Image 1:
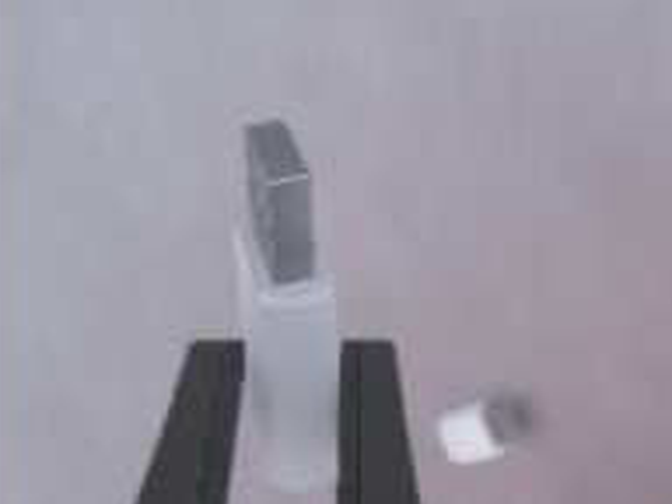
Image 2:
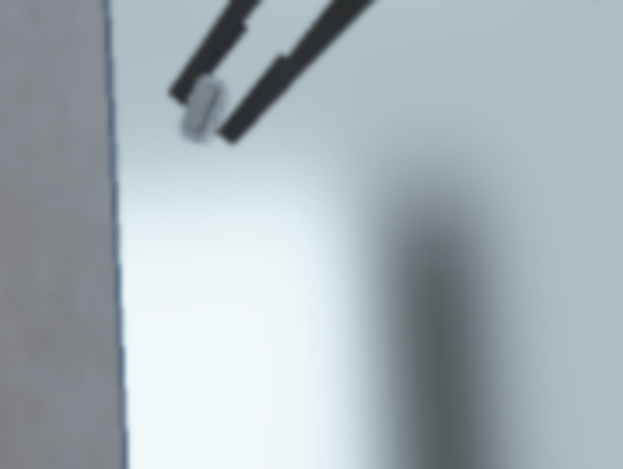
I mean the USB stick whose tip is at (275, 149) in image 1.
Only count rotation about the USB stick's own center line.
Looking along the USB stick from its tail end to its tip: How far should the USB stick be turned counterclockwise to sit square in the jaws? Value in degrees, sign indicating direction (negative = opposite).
16
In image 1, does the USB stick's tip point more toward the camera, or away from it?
Toward
